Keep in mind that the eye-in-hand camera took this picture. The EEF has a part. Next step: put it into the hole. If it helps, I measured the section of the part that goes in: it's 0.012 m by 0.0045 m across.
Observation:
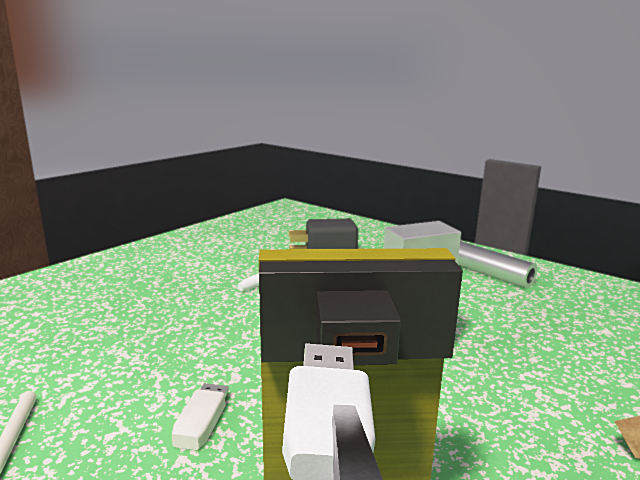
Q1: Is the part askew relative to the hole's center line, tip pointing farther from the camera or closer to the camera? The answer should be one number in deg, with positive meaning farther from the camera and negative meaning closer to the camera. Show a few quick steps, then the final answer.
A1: Tip at (328, 351)
30 mm back along its center line: (328, 441)
If it were straight, that would be at (340, 432)
The difference has a component of 7.6 px farther from the camera
At about 4.01 px/mm, that's 7.6 / 4.01 = 1.9 mm
Its back end leans asin(1.9 / 30) = 4° that way, so its tip points closer to the camera
So: -4
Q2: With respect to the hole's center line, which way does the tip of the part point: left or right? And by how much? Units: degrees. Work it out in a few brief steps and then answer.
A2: Tip at (328, 351)
30 mm back along its center line: (328, 441)
If it were straight, that would be at (340, 432)
The difference has a component of 13.5 px left
At about 4.95 px/mm, that's 13.5 / 4.95 = 2.7 mm
Its back end leans asin(2.7 / 30) = 5° that way, so its tip points right
So: 5° right
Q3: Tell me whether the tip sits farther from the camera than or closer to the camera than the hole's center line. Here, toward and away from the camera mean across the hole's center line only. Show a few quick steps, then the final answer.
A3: Tip at (328, 351), hole at (360, 344)
Gap along the axis ≈ 5.9 mm
Pushed straight in, it lands at (326, 340)
Its miss has a component of 10.8 px closer to the camera
Scale that way ≈ 3.26 px/mm
Offset = 10.8 / 3.26 = 3.3 mm
So: closer
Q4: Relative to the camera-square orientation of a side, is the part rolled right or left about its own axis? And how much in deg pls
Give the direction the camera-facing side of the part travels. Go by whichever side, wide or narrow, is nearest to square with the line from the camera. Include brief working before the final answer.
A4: Across its tip, its midline runs from (304, 350) to (351, 353)
Square to the camera, that would run from (304, 352) to (351, 351)
So it's rolled about 6° right
So: 6° right
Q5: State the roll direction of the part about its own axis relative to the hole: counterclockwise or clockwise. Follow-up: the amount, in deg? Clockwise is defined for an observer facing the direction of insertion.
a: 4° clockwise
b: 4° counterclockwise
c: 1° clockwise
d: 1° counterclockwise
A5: a
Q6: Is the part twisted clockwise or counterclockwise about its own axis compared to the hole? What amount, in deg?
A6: 4° clockwise
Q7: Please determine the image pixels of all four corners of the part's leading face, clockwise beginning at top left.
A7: (305, 342), (352, 346), (350, 360), (303, 357)
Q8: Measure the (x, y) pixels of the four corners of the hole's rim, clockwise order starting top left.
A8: (336, 335), (384, 334), (383, 352), (336, 353)
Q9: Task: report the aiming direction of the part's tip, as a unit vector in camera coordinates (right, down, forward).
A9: [0.01, -0.41, 0.91]
